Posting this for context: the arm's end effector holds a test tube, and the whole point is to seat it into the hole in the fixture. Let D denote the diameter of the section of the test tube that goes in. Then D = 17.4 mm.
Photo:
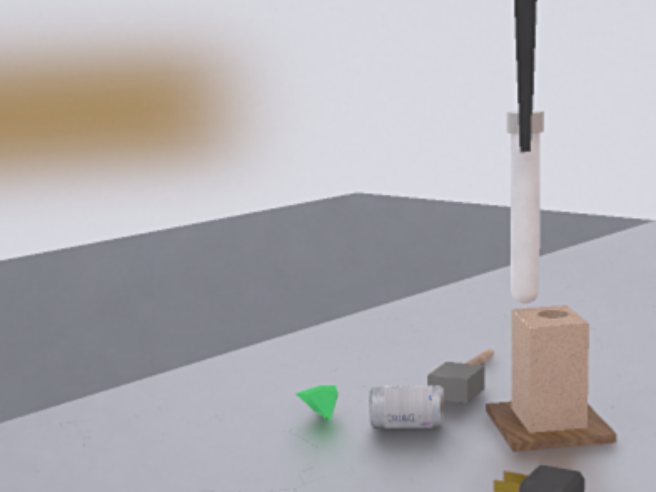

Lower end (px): x=525, y=302
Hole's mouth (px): x=552, y=314
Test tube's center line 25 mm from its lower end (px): x=525, y=263
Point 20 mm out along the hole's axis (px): x=552, y=281
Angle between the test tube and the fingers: 0 degrees
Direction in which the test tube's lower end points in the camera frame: [0.04, 0.96, 0.29]
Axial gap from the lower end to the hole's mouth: 3.5 mm
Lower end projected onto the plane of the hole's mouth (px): x=525, y=308
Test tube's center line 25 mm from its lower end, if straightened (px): x=525, y=263

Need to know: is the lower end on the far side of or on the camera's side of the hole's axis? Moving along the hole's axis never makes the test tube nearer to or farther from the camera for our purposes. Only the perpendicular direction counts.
Far side

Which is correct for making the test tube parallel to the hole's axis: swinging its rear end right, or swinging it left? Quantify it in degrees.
0 degrees

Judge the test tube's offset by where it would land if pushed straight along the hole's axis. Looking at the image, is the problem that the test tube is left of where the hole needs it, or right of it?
It's left of it.

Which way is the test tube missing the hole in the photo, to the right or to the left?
It's missing it to the left.
